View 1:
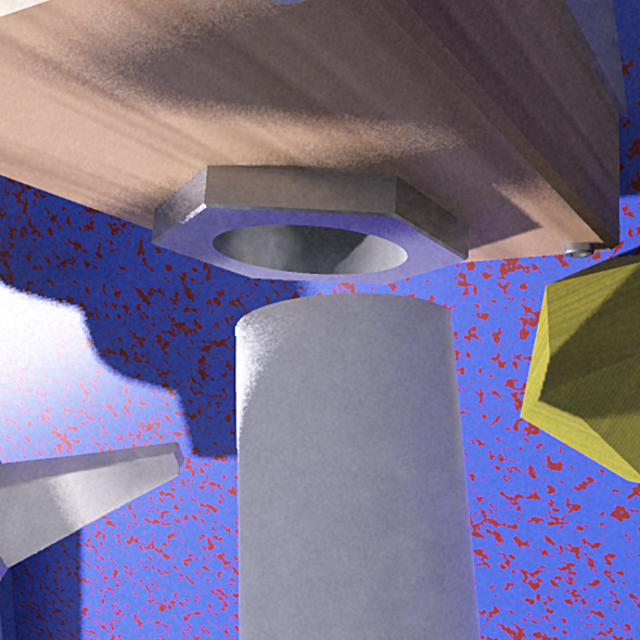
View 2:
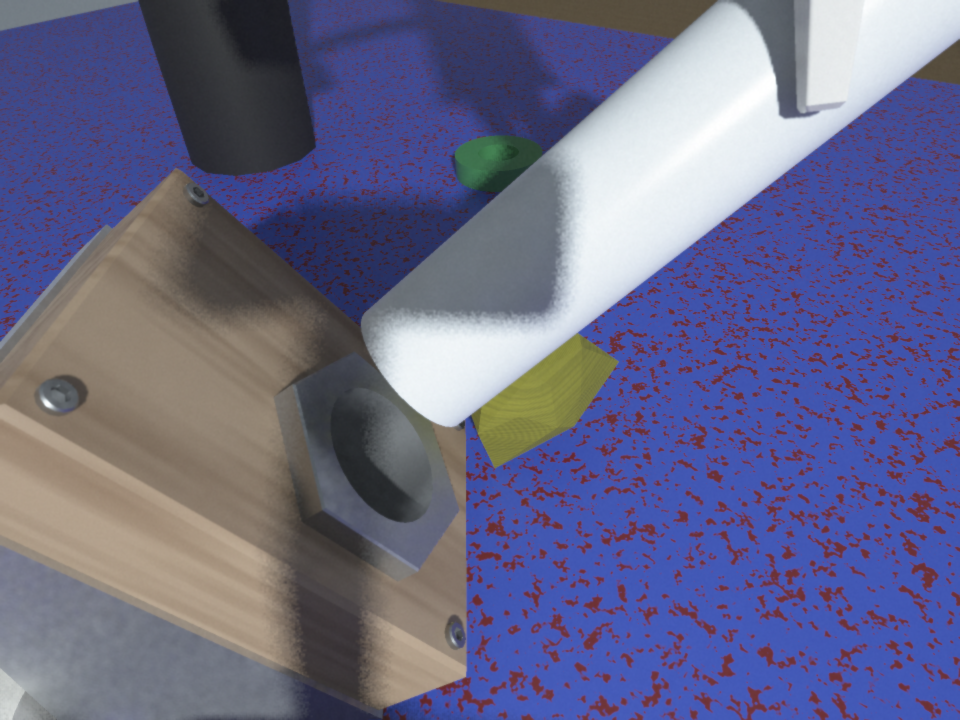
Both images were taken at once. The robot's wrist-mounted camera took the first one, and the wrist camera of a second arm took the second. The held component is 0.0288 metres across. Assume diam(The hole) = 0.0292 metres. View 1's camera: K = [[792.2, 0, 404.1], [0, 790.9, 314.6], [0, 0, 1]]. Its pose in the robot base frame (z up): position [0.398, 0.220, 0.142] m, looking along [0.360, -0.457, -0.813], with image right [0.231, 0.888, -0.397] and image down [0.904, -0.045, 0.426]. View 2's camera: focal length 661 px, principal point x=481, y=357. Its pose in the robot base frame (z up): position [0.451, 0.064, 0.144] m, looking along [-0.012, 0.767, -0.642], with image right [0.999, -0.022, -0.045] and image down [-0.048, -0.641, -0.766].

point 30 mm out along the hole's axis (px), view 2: x=506, y=382
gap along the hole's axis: 12.8 mm
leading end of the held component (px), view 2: x=414, y=366
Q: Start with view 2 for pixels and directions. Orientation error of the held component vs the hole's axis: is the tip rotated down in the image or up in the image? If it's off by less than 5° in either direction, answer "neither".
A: down
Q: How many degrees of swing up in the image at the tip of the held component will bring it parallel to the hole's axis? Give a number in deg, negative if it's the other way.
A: +6.9
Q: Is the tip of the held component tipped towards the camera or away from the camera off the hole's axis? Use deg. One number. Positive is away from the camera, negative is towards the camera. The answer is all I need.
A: -5.5
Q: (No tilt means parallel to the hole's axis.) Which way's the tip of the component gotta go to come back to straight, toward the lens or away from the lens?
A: Away
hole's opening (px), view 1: x=311, y=252
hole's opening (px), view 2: x=385, y=452
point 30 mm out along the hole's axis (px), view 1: x=298, y=453
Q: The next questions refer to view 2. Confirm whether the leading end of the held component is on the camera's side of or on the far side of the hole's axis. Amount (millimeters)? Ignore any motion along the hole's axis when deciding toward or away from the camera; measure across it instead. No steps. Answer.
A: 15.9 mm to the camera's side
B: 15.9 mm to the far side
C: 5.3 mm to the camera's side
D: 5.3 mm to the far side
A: D
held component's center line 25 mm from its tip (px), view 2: x=510, y=287
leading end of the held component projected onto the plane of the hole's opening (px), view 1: x=350, y=234
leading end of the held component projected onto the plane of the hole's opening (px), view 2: x=367, y=396
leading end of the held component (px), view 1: x=345, y=326
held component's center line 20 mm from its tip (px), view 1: x=352, y=476
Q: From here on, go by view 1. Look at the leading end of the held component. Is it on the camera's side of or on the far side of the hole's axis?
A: camera's side
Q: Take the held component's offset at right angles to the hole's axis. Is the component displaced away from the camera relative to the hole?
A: No
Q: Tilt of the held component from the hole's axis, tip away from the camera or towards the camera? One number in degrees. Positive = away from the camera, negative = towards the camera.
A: +6.9
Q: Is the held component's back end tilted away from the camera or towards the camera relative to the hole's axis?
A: towards
